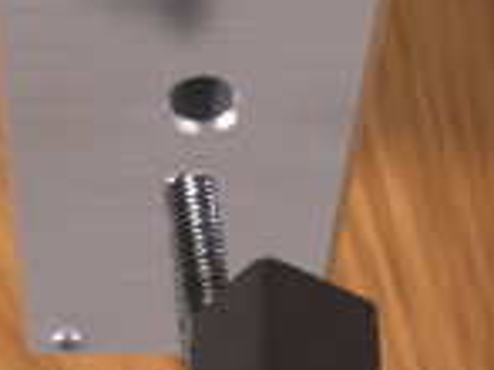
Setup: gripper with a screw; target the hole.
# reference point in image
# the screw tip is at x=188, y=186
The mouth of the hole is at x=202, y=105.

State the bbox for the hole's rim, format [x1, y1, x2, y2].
[169, 82, 234, 127]
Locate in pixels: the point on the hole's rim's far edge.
x=202, y=127
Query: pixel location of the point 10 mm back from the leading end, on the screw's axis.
x=200, y=279
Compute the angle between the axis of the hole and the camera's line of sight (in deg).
46
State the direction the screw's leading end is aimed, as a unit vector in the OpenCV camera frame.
[-0.09, -0.87, 0.48]
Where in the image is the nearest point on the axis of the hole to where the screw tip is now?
x=205, y=192
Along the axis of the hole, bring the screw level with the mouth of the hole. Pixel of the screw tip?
x=185, y=98
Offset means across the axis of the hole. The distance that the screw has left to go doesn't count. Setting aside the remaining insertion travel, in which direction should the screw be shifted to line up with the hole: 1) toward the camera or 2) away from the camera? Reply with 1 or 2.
2
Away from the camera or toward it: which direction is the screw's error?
Toward the camera.
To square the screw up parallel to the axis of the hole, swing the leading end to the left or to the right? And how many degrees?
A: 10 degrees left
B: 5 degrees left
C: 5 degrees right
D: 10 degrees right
C
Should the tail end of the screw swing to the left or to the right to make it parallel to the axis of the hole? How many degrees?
5 degrees left
